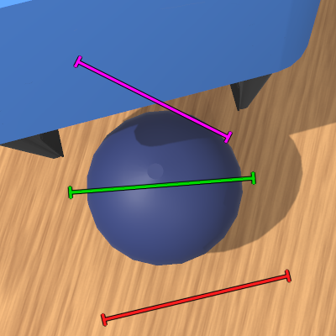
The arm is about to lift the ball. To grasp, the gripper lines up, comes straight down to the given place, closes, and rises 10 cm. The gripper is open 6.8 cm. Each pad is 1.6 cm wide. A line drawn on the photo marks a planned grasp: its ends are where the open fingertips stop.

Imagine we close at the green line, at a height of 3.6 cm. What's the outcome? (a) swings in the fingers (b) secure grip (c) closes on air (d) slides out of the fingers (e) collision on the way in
b
